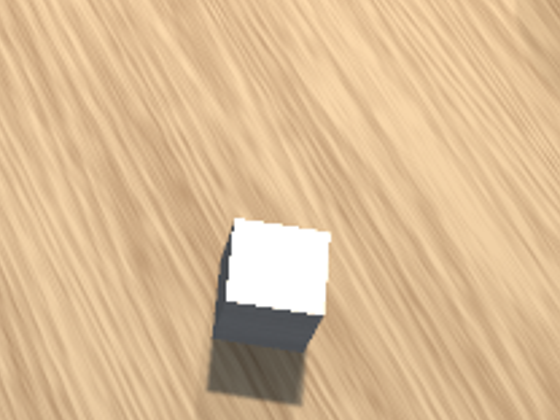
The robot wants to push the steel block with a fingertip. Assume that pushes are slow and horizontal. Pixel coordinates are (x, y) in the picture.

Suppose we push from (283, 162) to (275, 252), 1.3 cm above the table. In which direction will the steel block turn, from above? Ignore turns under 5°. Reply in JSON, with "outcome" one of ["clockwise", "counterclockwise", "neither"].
{"outcome": "neither"}
